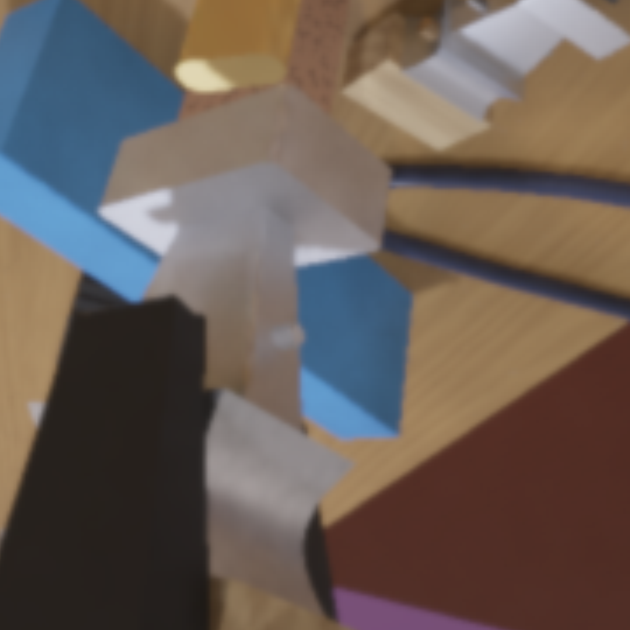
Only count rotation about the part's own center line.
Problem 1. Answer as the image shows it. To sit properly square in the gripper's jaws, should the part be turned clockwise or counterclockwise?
clockwise
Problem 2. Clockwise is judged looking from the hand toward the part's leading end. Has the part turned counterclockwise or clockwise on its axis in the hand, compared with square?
counterclockwise
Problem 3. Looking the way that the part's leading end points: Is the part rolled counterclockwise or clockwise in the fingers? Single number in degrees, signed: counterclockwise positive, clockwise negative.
19
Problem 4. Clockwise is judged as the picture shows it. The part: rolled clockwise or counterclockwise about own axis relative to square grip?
counterclockwise
